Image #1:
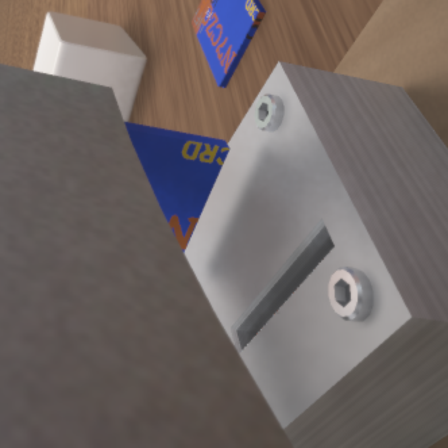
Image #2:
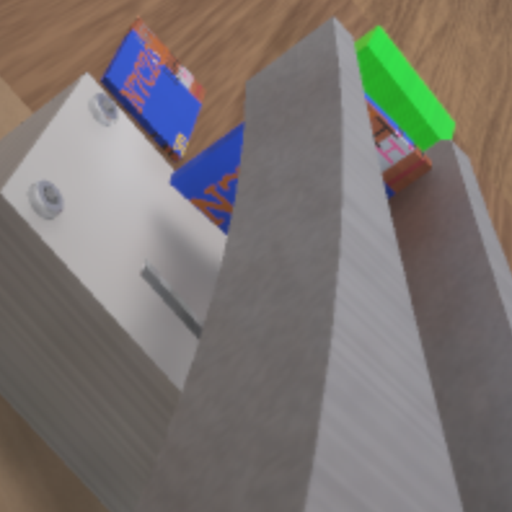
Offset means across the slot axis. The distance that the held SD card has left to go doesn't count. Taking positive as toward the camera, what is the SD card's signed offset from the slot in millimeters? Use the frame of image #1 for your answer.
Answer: -14.5 mm
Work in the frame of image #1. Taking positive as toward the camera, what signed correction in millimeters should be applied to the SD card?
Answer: +14.5 mm
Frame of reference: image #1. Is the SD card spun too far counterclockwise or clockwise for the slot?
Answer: Counterclockwise
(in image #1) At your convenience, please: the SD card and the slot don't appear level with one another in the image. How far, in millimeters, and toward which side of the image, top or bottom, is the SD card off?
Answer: Toward the top, 9.8 mm
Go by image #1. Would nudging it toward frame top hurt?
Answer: Yes
